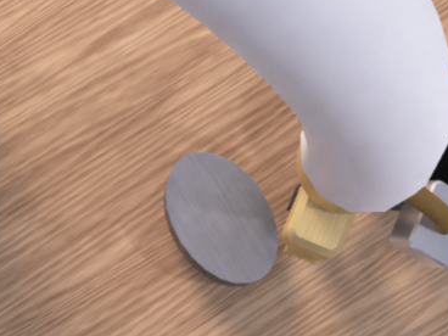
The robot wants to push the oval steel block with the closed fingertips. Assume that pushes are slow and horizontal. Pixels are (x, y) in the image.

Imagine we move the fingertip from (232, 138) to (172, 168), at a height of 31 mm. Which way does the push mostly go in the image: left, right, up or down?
left

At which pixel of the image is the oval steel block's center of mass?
(219, 220)

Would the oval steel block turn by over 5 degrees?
Yes.
